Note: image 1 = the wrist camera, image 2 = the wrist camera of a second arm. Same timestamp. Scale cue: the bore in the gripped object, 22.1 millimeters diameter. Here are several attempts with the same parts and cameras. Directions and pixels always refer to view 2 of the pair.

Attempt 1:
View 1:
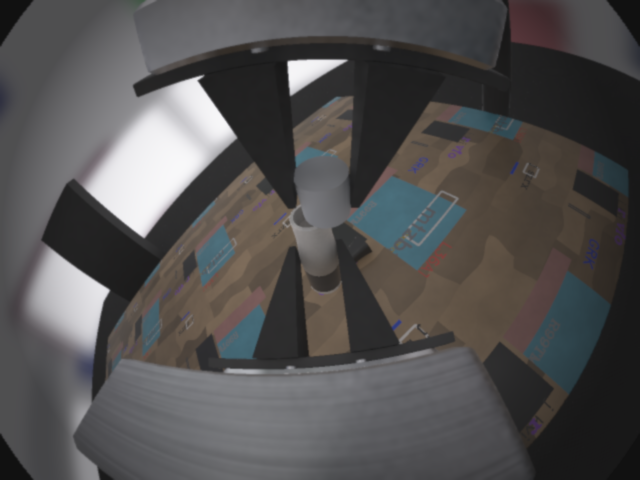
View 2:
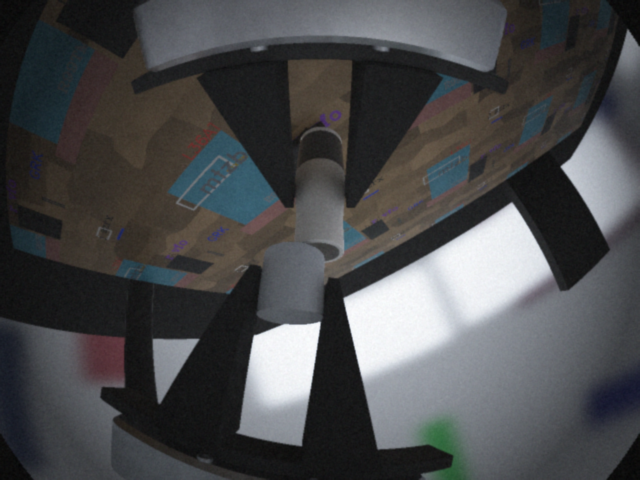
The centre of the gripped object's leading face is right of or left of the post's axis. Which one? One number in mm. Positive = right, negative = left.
-10

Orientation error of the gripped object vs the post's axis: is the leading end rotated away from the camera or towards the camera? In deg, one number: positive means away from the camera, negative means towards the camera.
3
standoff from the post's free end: 3 mm

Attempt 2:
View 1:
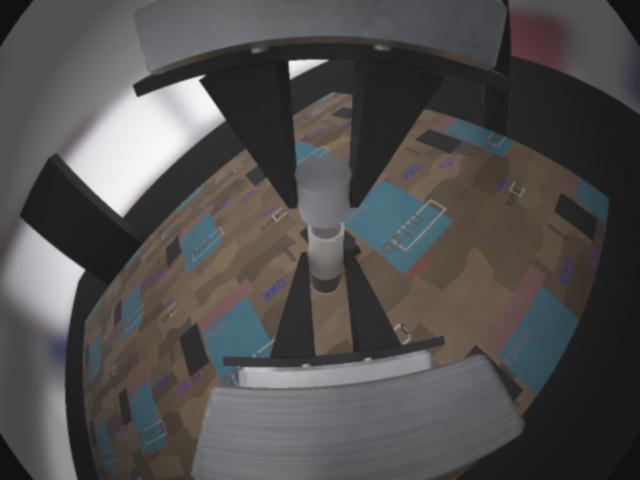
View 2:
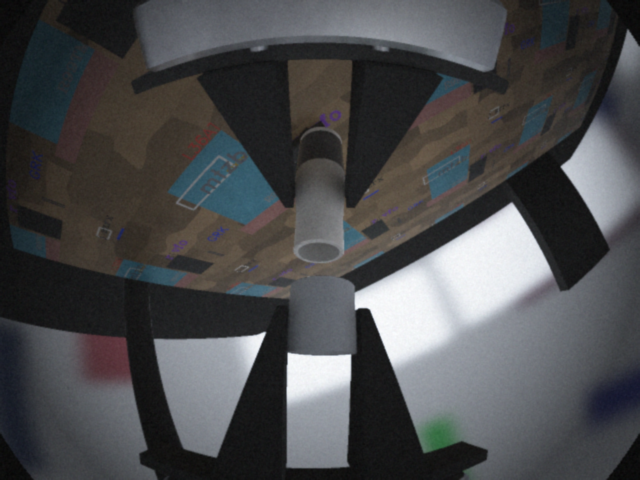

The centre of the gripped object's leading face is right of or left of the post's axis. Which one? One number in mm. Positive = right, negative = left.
2

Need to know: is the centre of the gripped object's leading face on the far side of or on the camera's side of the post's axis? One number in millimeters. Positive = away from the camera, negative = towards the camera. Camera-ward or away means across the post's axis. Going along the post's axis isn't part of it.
-1

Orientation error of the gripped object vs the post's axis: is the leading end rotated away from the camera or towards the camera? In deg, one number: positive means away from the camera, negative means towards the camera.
2
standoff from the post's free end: 16 mm

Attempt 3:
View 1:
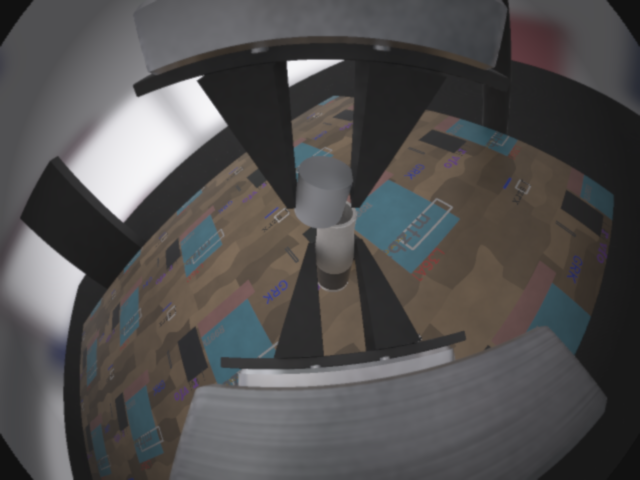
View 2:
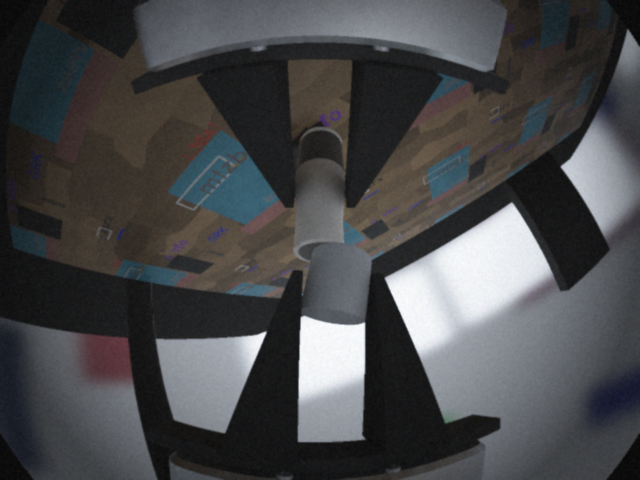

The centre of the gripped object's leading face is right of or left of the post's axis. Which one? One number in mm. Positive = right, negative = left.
10

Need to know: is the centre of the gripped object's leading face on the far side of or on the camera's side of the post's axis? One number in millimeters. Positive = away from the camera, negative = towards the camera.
1

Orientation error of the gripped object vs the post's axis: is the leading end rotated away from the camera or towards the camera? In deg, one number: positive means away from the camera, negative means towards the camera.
1
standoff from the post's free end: 2 mm

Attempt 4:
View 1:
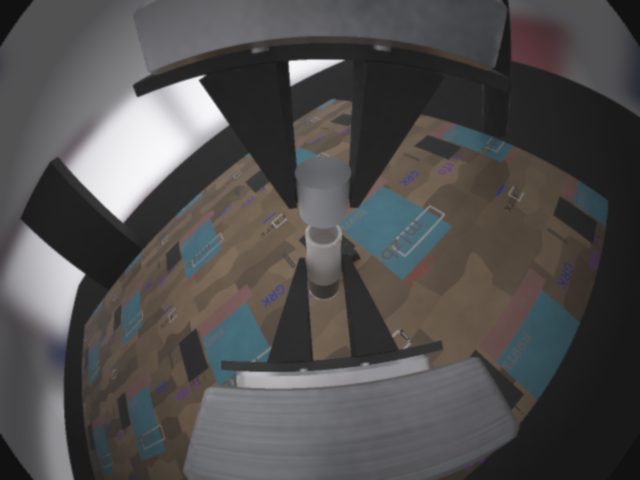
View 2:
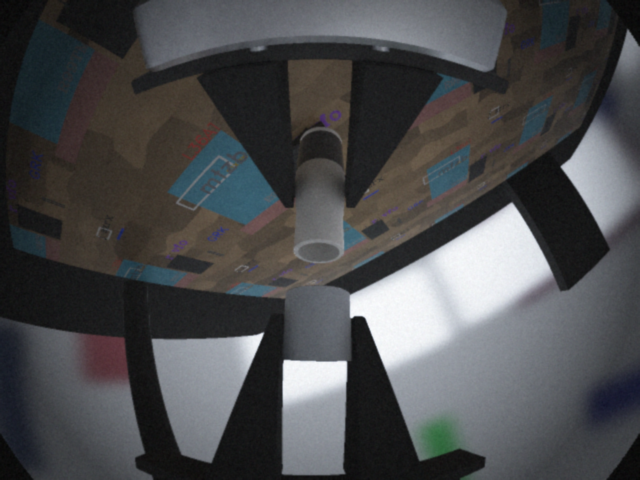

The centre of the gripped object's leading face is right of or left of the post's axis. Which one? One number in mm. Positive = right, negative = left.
0

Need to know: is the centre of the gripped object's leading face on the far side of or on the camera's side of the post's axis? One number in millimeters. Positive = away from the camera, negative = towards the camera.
0

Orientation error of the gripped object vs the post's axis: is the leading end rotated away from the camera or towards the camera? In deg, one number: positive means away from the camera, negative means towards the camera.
0
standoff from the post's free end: 19 mm
